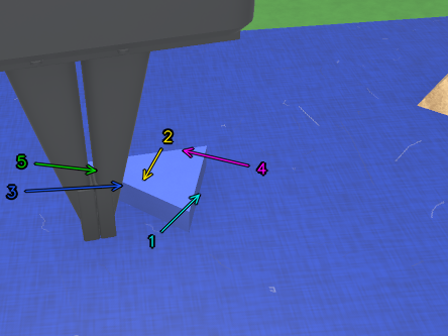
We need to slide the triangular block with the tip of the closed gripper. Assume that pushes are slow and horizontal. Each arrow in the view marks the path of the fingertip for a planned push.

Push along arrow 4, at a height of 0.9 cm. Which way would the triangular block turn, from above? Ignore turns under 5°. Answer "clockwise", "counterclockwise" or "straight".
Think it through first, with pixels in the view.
The push goes from (248, 165) to (184, 150).
In the view, it goes mostly left.
The center of mass is at (158, 182).
The push's line passes above the center of mass.
Pushing left, above the center of mass, turns it counterclockwise.
Answer: counterclockwise
